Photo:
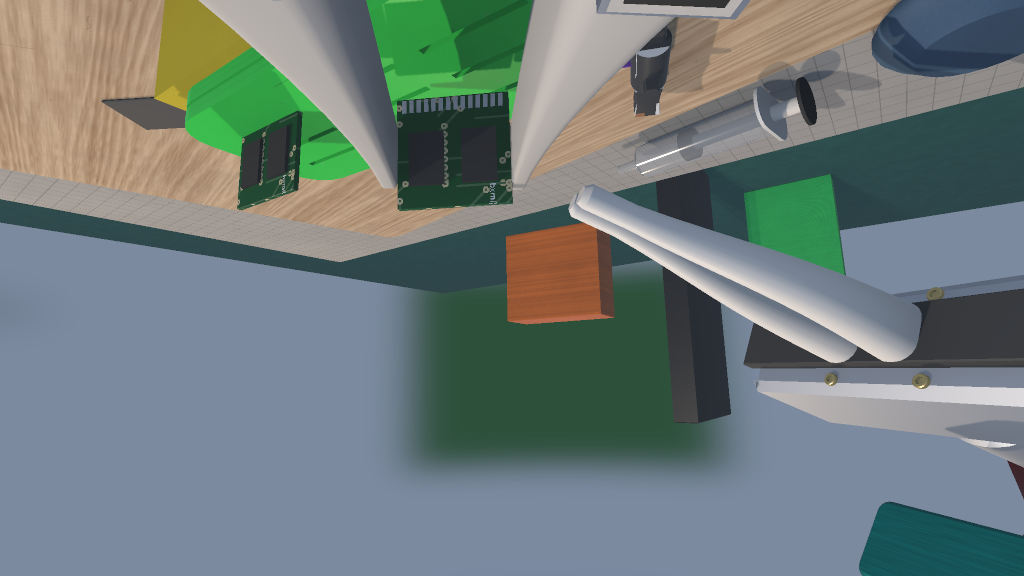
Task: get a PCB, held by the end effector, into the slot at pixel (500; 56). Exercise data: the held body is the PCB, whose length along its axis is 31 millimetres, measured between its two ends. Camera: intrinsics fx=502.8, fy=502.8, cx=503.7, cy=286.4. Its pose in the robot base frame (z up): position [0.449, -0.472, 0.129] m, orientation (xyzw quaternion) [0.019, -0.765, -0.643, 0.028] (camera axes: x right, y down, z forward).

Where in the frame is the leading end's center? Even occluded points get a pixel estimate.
[452, 97]
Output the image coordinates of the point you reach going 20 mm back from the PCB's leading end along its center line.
[454, 168]
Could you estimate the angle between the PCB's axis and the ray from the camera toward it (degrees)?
61
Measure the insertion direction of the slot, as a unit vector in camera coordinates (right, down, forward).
[-0.02, -0.98, 0.17]
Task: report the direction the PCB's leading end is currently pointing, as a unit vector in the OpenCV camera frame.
[-0.04, -0.99, 0.14]
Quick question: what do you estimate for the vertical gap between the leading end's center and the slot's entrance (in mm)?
5.0
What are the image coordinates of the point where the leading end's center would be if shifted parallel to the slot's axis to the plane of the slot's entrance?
[452, 80]
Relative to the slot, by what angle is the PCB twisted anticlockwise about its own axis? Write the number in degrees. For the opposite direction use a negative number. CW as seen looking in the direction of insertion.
-28
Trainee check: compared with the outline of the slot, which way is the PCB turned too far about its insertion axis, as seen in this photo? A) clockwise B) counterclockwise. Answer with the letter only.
A
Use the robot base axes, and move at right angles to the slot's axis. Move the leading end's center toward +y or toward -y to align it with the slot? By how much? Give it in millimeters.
10.8 mm -y
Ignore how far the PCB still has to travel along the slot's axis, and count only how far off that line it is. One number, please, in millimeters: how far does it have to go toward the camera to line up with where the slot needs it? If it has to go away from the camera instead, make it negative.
+10.6 mm
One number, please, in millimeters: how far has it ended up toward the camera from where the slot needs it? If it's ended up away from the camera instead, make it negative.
-10.6 mm
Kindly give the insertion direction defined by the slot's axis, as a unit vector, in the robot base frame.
[0.00, 0.00, -1.00]
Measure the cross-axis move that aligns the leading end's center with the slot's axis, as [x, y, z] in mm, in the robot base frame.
[-12.5, -10.8, 0.0]
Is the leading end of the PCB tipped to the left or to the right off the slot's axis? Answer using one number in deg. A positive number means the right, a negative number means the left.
-1
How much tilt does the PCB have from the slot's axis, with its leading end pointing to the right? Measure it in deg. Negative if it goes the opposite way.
-1
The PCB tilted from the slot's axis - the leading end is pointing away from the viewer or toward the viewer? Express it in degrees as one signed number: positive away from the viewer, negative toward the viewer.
-2
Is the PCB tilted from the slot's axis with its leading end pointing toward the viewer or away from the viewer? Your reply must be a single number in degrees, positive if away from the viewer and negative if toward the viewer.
-2
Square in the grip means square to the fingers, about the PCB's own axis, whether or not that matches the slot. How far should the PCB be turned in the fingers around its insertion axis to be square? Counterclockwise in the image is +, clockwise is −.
-10°
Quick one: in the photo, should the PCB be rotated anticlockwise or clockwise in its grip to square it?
It should be rotated clockwise in its grip.
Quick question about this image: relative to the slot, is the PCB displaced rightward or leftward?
It's displaced leftward.
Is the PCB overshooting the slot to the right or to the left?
left
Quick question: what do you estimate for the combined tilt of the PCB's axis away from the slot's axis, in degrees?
2
